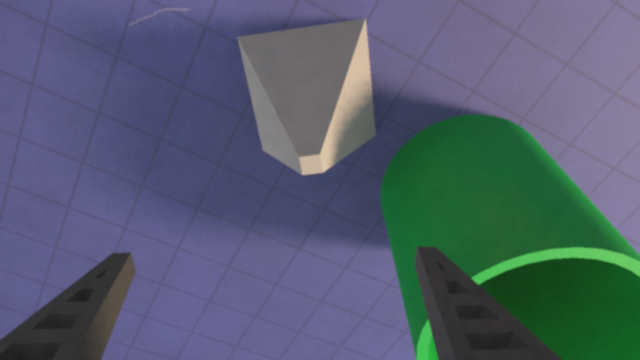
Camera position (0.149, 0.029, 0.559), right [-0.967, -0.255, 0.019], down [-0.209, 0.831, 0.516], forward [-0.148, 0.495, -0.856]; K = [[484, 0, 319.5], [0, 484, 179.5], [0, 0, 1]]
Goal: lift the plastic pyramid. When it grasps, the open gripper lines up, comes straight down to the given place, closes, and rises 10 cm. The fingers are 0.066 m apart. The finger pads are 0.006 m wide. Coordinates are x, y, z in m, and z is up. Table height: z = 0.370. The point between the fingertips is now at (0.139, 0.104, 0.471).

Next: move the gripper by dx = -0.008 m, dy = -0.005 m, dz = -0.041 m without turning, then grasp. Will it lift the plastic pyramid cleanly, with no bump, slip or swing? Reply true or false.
true
